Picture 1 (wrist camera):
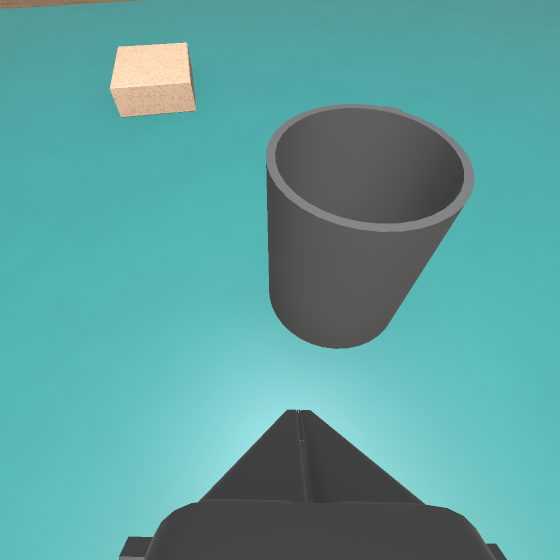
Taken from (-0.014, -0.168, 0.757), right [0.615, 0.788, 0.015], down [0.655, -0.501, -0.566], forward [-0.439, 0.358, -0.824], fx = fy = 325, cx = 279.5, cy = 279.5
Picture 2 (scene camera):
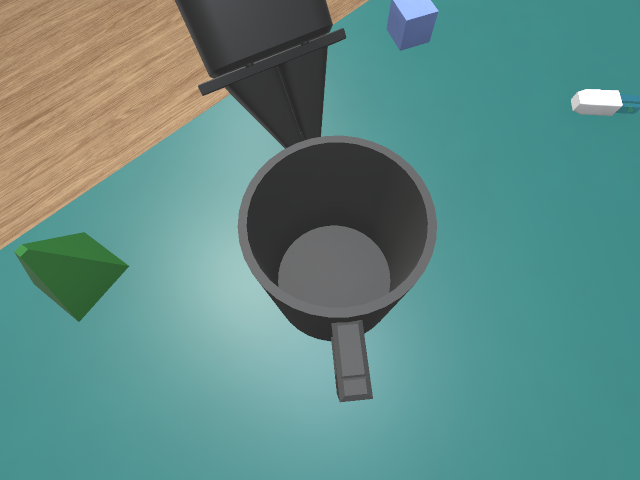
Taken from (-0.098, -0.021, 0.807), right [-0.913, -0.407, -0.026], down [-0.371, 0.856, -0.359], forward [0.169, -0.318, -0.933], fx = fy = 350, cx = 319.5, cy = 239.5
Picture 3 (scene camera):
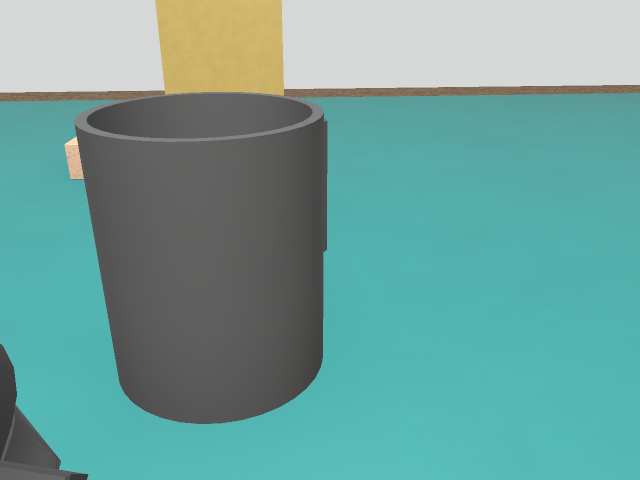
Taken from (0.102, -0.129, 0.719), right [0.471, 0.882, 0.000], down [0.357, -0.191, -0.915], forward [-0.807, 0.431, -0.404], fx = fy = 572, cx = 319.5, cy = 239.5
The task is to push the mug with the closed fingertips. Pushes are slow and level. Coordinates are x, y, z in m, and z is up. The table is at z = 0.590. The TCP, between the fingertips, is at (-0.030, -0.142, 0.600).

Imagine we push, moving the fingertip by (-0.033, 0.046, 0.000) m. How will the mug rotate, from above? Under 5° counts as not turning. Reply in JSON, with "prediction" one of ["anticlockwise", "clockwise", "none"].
{"prediction": "none"}

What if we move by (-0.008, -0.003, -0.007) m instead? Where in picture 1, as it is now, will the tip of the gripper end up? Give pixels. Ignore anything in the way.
(282, 417)

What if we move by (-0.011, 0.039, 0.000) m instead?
(342, 357)

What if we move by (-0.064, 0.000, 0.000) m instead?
(221, 323)

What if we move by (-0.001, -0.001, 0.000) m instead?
(295, 425)
